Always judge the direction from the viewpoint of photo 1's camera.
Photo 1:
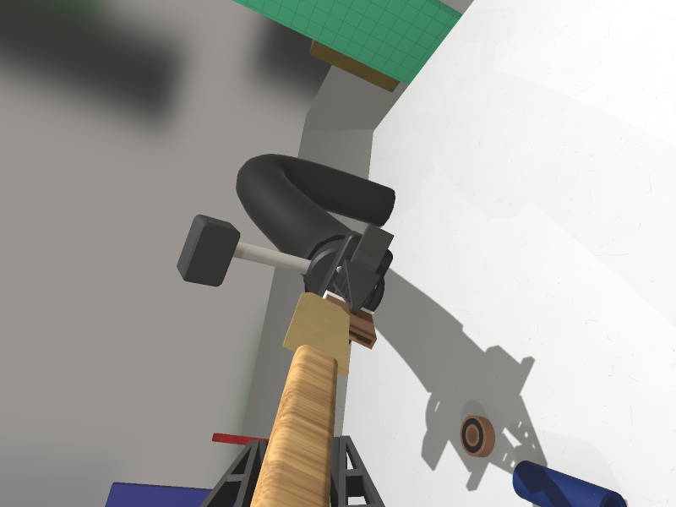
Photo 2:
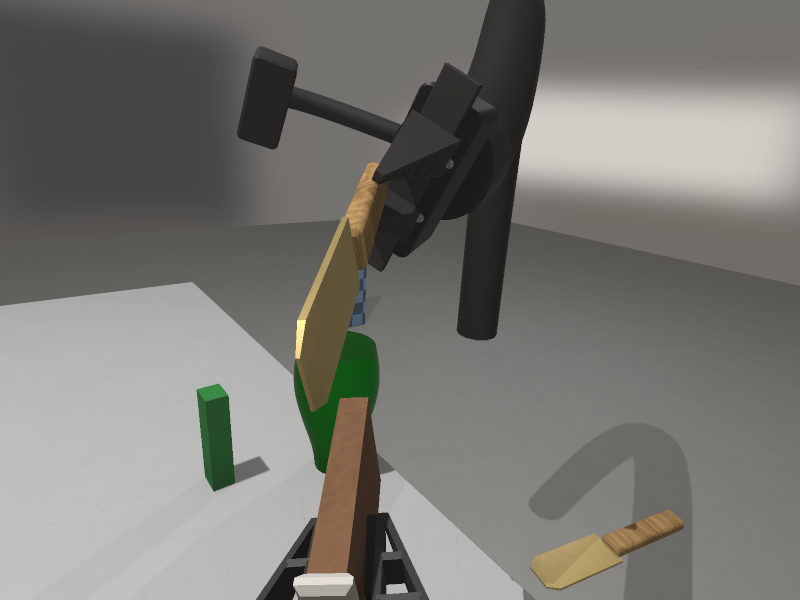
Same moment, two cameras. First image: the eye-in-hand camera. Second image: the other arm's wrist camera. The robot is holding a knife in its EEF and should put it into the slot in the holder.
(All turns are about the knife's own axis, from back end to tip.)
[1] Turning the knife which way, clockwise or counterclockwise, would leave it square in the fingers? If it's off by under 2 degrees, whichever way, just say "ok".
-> counterclockwise
